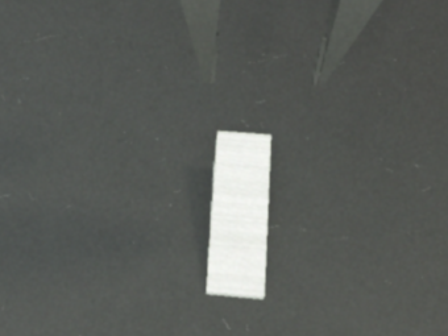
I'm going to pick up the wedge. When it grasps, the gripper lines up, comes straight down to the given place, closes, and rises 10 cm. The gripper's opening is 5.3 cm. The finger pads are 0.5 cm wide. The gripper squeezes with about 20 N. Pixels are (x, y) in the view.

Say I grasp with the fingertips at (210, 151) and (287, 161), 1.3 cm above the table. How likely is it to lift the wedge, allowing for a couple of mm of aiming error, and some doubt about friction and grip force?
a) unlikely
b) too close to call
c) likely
b
